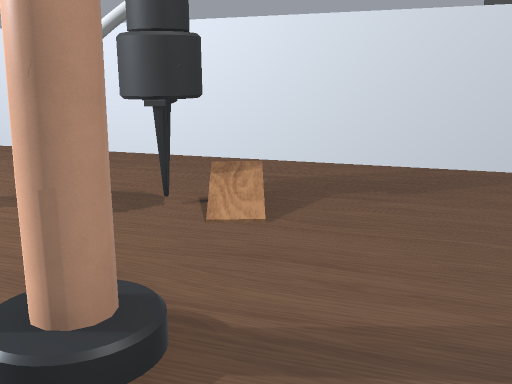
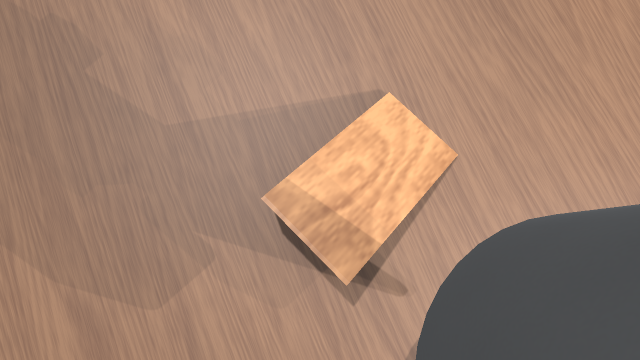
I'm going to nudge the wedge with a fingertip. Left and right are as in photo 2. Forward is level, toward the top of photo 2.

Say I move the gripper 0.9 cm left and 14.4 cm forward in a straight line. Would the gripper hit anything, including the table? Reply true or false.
true
